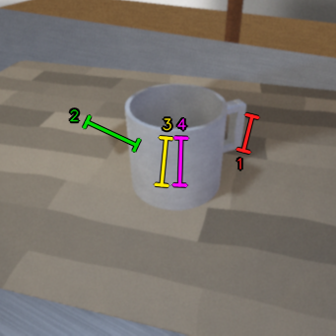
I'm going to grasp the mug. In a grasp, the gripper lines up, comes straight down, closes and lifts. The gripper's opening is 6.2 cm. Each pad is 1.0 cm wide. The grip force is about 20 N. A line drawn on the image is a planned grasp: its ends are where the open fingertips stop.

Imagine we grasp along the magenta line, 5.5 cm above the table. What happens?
It's held firmly, and lifts cleanly.
